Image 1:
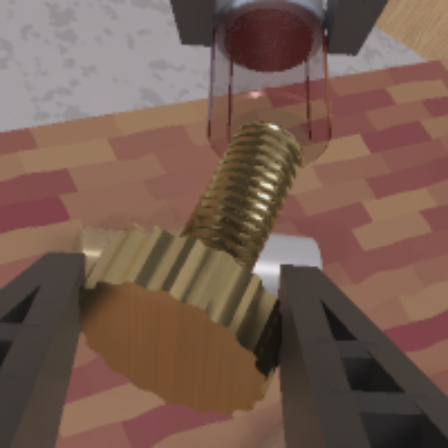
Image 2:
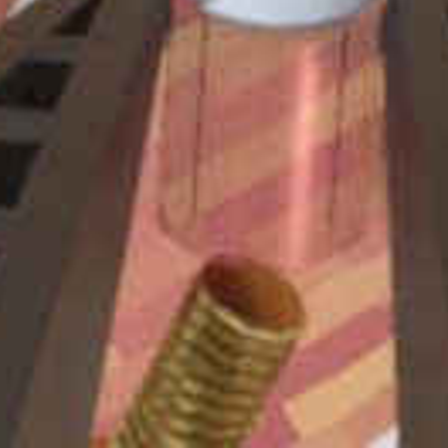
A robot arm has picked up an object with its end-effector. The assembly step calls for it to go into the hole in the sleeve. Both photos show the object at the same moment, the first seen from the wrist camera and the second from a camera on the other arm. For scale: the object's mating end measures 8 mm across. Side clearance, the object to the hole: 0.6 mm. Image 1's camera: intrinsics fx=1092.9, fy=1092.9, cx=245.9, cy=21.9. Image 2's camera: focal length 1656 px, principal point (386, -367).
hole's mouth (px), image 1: (269, 136)
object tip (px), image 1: (270, 146)
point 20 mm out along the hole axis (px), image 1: (270, 292)
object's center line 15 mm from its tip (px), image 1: (214, 255)
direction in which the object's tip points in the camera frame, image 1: [0.37, -0.63, 0.68]
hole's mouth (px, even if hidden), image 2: (261, 217)
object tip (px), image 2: (254, 292)
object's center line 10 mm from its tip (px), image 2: (189, 419)
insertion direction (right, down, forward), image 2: [0.08, -0.98, -0.16]
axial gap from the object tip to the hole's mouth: 3.7 mm
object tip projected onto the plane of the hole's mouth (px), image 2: (258, 238)
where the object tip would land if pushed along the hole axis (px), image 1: (270, 119)

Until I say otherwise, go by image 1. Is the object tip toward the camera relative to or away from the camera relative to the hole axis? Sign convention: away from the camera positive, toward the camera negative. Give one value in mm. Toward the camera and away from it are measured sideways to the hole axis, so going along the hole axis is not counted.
-2.7

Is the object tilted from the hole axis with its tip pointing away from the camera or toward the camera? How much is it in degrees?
1° away

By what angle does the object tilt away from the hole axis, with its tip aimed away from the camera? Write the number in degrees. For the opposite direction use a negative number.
1

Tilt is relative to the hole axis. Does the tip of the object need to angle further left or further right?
Further left

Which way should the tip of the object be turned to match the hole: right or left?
Left

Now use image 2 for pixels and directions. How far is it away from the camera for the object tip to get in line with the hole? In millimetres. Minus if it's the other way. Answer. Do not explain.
2.7

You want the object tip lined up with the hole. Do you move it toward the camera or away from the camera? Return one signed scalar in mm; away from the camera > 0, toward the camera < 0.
2.7
